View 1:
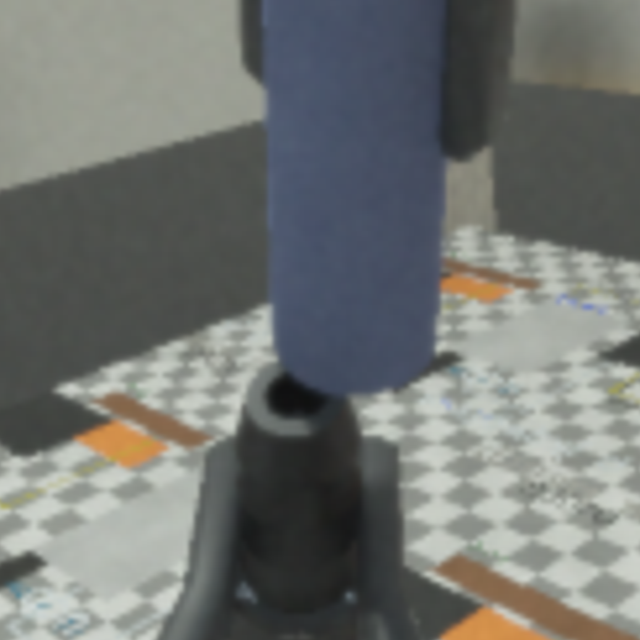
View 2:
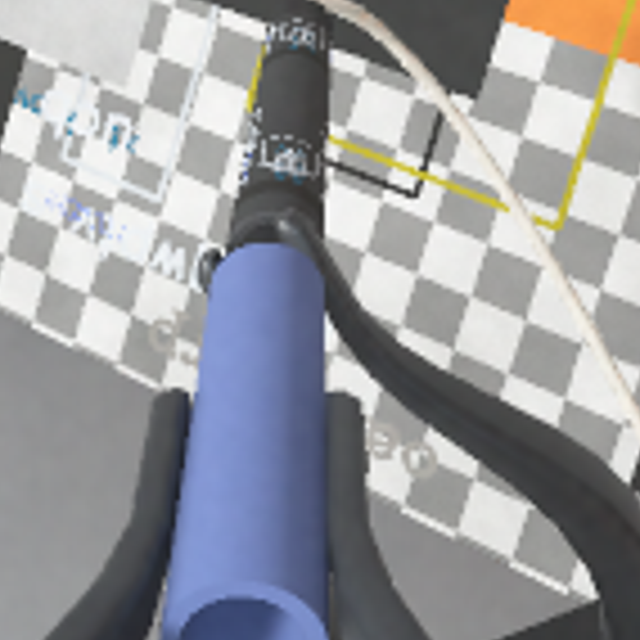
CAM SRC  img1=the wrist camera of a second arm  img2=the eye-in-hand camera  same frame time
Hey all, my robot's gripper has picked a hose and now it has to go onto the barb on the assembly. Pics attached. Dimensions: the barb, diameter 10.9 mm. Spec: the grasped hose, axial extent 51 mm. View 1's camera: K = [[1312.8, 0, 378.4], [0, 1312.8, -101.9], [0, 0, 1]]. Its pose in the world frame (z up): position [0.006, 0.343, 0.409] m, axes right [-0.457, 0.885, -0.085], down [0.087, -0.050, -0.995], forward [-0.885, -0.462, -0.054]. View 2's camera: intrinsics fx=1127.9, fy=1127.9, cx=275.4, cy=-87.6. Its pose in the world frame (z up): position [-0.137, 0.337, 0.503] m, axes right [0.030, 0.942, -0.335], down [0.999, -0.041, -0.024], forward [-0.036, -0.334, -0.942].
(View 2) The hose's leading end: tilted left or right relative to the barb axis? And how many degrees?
Left, 2 deg
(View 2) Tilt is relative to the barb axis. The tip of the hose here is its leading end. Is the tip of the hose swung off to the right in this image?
No.
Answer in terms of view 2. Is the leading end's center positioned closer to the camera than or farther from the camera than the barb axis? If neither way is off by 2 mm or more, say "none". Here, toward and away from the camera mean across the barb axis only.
Closer
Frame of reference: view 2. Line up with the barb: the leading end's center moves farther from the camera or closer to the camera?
Farther
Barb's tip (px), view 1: (296, 395)
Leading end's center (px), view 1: (355, 332)
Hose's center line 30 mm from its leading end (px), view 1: (358, 50)
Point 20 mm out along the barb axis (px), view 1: (288, 205)
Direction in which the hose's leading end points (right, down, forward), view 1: [-0.02, 0.89, 0.46]
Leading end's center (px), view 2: (267, 290)
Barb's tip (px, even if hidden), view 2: (263, 343)
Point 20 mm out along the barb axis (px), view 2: (250, 455)
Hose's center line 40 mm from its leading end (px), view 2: (250, 546)
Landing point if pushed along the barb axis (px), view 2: (267, 288)
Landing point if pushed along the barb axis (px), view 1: (355, 336)
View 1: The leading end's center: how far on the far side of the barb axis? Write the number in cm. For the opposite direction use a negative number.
0.65
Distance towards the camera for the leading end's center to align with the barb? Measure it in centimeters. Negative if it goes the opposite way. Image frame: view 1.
0.65
